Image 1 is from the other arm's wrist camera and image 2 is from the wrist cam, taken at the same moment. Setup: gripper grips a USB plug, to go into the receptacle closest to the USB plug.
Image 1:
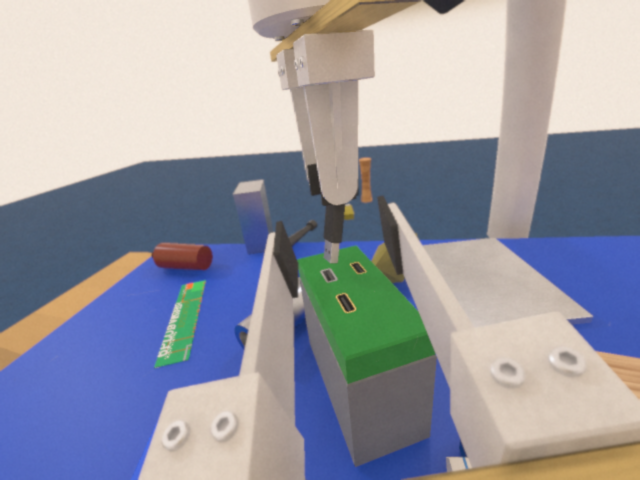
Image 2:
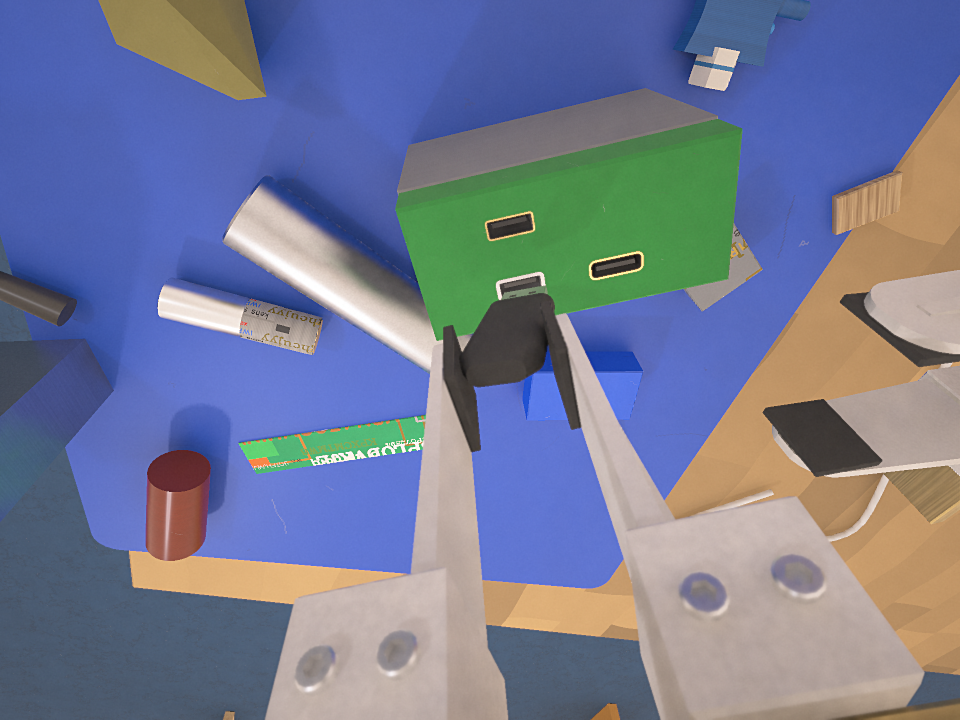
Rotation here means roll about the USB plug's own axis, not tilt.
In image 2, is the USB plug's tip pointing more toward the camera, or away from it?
Away
